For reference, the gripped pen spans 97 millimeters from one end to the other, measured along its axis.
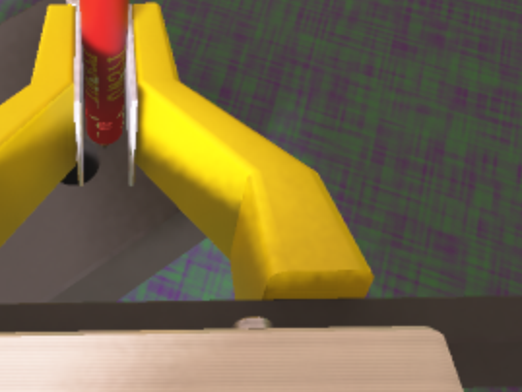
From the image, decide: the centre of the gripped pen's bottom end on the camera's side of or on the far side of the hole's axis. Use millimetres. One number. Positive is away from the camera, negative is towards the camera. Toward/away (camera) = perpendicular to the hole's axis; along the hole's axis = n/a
2.8

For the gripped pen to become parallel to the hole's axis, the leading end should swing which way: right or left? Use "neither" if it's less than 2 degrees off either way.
neither
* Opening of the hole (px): (74, 160)
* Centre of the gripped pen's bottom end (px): (104, 146)
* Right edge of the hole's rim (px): (99, 158)
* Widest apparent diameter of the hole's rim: 52 px
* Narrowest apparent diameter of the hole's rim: 48 px
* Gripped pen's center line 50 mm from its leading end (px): (104, 35)
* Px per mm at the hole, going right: 4.4
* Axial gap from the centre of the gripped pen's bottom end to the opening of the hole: 0.2 mm
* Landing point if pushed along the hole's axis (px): (104, 146)
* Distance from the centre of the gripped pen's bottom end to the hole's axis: 7.8 mm
